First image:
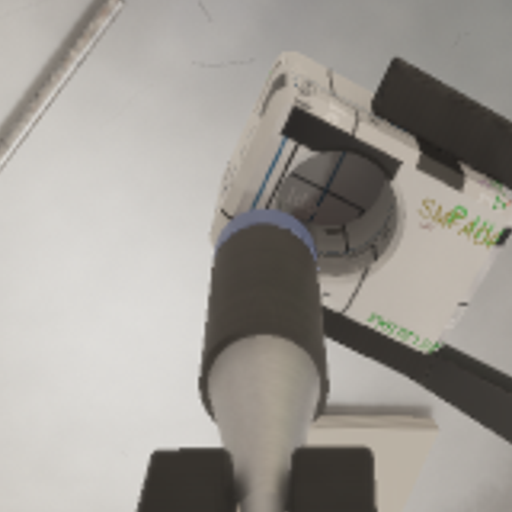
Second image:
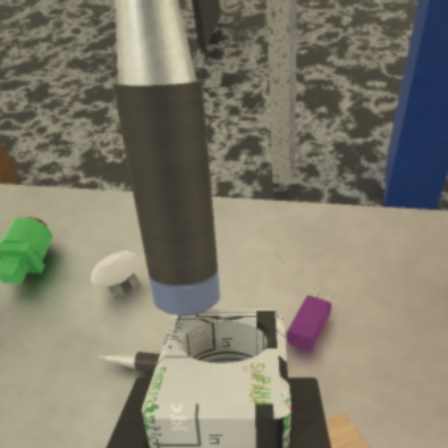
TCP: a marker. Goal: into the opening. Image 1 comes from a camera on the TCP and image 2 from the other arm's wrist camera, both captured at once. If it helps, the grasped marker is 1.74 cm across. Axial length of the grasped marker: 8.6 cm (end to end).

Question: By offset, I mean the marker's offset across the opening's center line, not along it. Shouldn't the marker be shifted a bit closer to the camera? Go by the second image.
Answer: Yes

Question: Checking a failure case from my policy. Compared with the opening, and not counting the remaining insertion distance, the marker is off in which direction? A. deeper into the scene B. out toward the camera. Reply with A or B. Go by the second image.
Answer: A

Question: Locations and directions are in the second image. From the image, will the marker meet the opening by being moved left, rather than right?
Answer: No

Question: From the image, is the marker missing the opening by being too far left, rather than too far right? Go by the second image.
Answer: Yes

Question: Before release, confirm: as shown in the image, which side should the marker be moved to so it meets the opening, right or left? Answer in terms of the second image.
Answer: Right

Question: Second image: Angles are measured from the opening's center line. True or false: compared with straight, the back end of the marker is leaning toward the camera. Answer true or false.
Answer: true

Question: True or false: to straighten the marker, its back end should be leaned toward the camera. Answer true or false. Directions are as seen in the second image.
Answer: false
